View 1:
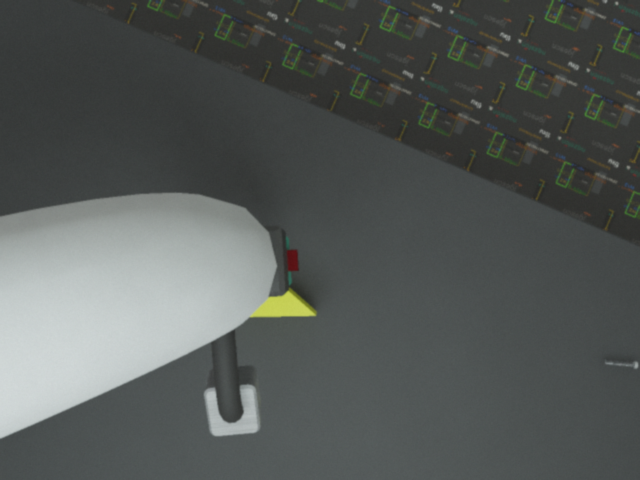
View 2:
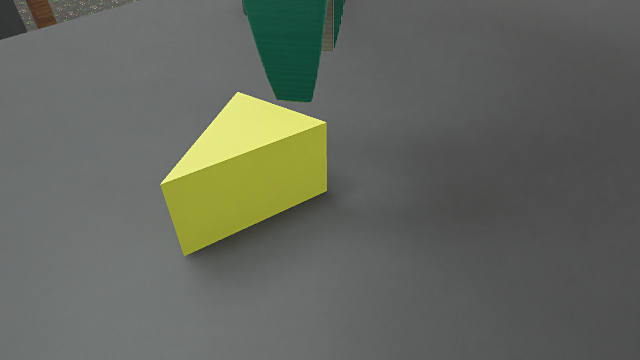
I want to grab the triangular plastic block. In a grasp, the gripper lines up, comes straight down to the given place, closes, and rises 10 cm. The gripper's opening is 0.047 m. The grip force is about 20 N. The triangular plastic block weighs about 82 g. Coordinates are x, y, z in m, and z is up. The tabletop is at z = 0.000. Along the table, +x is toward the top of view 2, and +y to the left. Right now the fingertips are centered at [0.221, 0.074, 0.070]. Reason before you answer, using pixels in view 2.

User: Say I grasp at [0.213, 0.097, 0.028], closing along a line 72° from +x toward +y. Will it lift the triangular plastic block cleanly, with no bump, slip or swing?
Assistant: Open fingertips: [218, 155] and [309, 171]
Their height above the table: 0.028 m
Way in: a finger hits the triangular plastic block at [217, 123].
Answer: No
